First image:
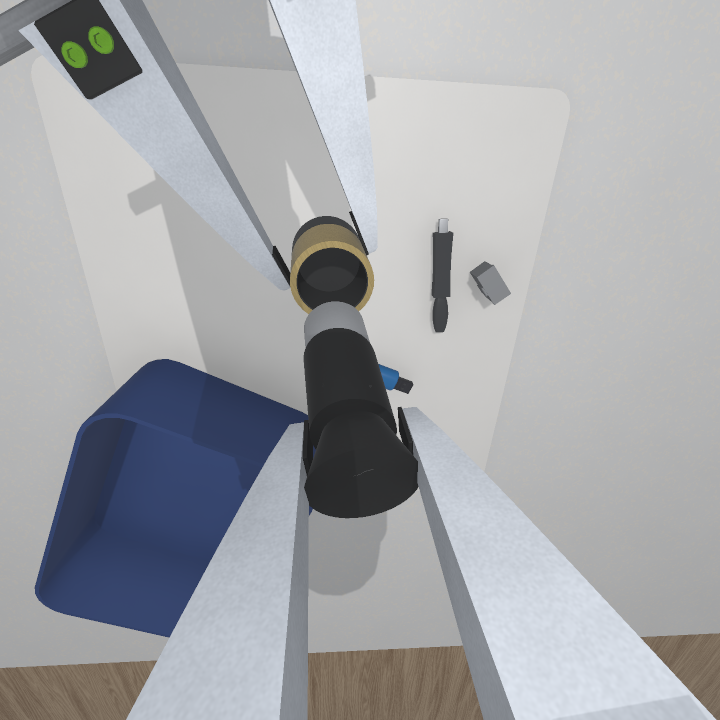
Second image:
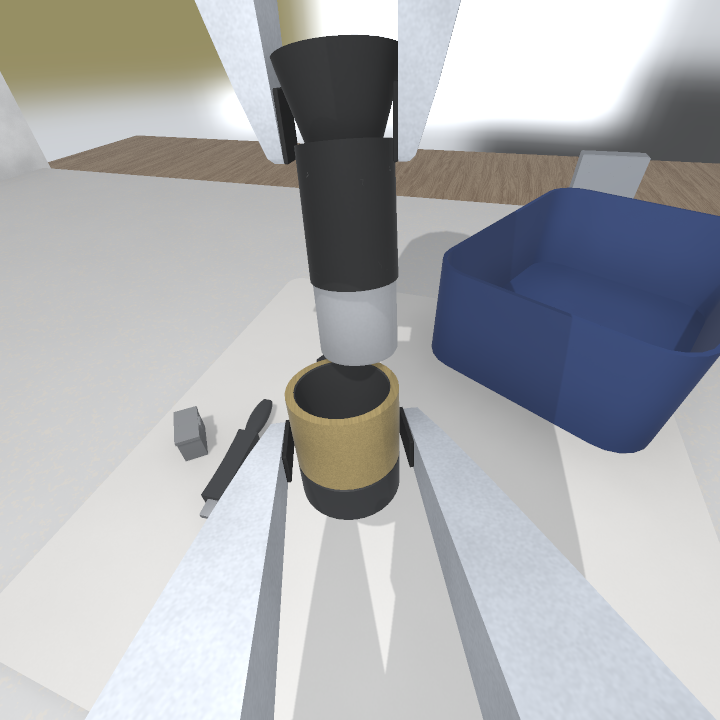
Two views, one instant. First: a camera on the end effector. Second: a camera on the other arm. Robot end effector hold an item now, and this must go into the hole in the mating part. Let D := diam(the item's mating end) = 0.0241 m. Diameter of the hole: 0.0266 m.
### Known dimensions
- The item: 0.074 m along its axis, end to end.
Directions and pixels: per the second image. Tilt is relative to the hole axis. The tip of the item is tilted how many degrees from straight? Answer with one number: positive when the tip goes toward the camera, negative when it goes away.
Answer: +5°

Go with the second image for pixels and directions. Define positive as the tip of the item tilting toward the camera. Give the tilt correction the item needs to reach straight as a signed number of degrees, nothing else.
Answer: -5

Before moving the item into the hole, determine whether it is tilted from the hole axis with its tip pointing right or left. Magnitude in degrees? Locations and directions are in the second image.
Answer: 0°

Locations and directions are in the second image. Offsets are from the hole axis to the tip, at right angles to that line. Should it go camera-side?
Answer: Yes.
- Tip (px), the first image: (333, 326)
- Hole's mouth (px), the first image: (332, 283)
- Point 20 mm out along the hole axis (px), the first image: (336, 305)
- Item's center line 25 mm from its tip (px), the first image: (341, 365)
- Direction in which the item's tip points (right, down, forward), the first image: [-0.16, -0.62, 0.77]
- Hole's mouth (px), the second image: (341, 386)
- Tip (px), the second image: (359, 348)
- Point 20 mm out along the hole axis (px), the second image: (335, 323)
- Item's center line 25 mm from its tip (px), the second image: (353, 270)
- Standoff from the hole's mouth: 2.3 mm
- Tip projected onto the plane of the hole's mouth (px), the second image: (359, 354)
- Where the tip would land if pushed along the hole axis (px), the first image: (333, 323)

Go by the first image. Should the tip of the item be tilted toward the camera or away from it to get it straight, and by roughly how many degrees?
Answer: Away from the camera, 5°

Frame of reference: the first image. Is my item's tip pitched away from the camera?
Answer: No.
